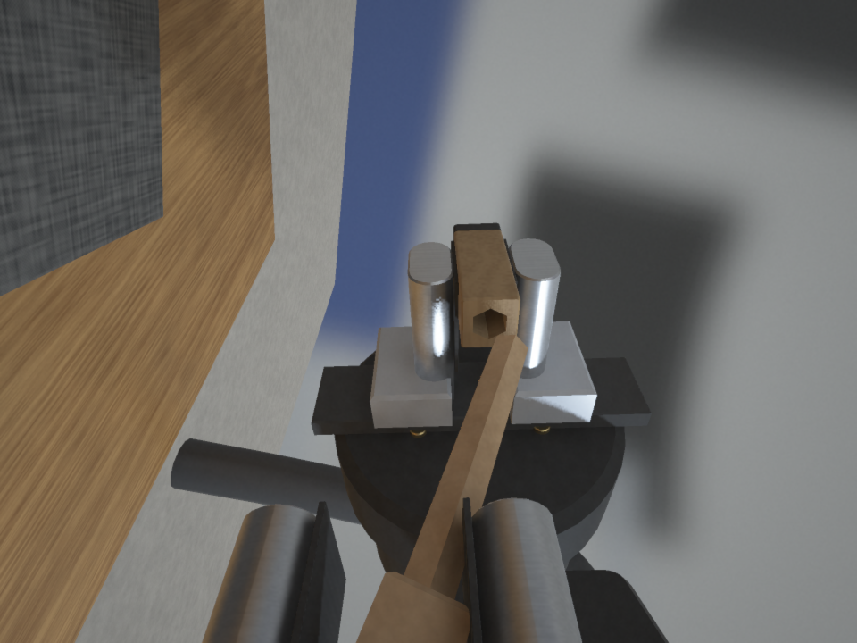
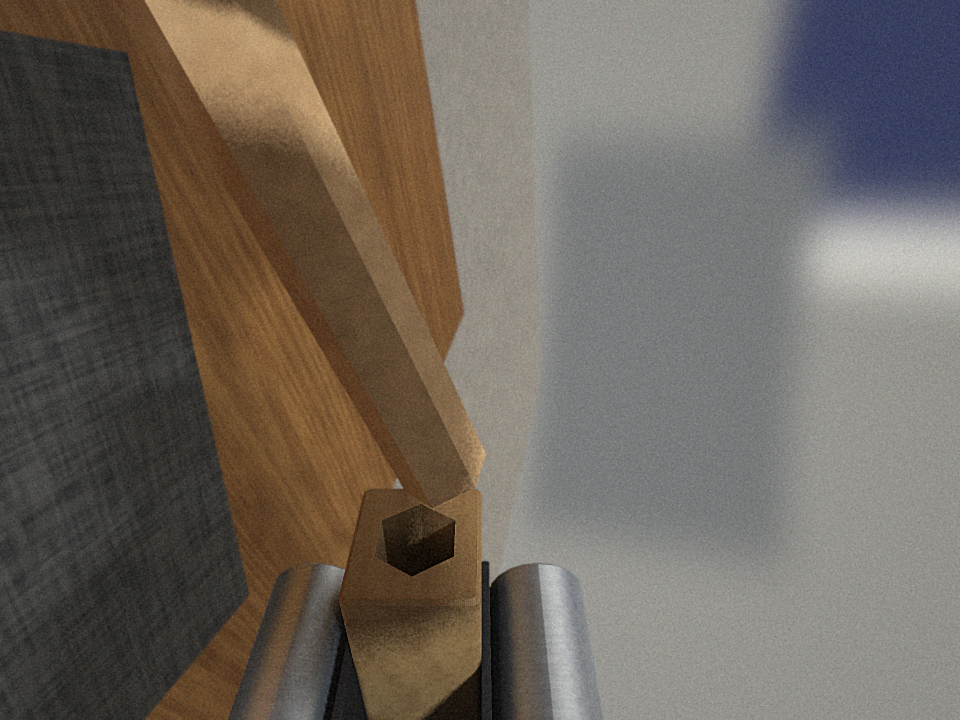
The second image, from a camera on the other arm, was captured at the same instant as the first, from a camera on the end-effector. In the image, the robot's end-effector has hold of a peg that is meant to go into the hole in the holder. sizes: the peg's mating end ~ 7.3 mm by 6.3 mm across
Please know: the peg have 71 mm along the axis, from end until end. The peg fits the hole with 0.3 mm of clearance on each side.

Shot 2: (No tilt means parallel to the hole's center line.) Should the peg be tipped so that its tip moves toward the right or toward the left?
Its tip should move toward the left.

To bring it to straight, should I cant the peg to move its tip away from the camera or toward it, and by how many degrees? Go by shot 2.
Tip away from the camera, 4°

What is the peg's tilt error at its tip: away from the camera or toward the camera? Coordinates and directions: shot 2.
The tip is off by 4° toward the camera.

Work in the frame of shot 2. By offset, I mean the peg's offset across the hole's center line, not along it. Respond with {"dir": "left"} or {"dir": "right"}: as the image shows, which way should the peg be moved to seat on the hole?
{"dir": "left"}

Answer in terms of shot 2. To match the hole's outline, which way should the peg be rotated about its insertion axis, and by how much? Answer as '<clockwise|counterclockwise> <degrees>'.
counterclockwise 14

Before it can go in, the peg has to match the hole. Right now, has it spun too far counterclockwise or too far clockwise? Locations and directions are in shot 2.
clockwise
